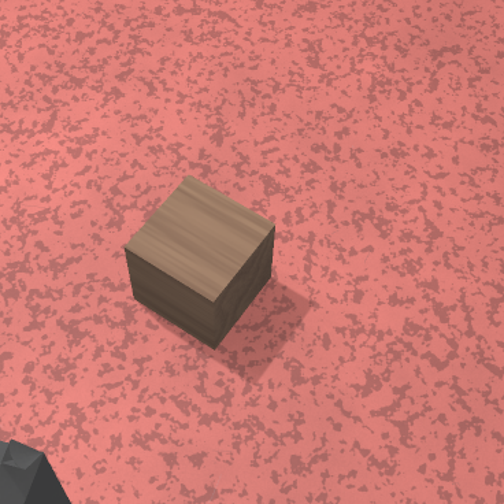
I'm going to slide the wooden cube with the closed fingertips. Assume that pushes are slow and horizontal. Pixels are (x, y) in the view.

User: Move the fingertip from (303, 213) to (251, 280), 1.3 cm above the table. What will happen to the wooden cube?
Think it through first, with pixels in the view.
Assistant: In the view, it goes mostly down.
The center of mass is at (201, 263). Projected to the push's height, it's at (202, 273).
The push's line passes right of the center of mass.
Pushing down, right of the center of mass, turns it clockwise.
Answer: It slides, and turns clockwise by about 35° (seen from above).
